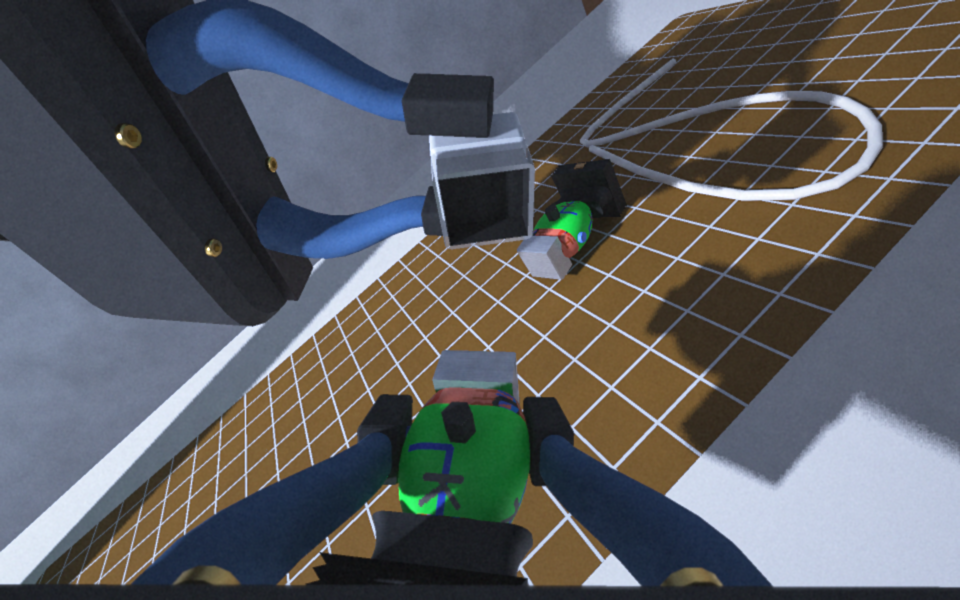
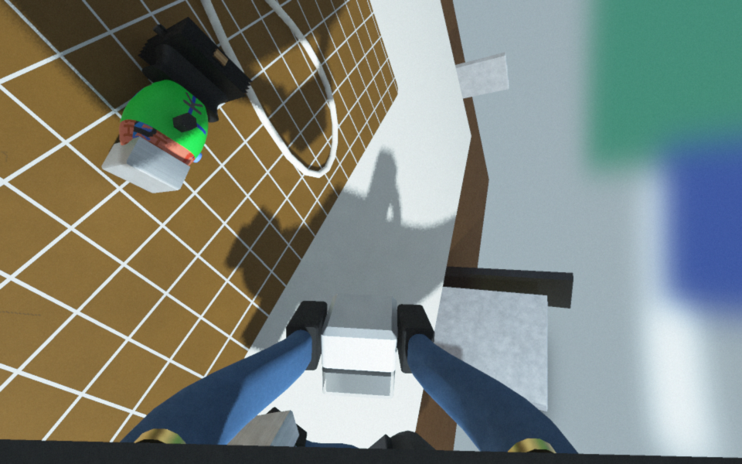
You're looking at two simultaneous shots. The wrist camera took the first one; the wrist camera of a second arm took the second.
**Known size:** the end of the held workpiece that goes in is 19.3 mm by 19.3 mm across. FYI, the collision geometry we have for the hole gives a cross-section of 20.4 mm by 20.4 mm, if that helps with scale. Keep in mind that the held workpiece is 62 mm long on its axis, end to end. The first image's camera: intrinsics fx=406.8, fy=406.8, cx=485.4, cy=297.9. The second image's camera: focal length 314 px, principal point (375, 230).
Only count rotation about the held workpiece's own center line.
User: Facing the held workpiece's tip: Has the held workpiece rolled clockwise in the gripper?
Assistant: Yes
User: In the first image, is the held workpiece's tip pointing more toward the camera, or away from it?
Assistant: Away
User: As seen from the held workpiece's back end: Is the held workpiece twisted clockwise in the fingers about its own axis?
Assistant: No
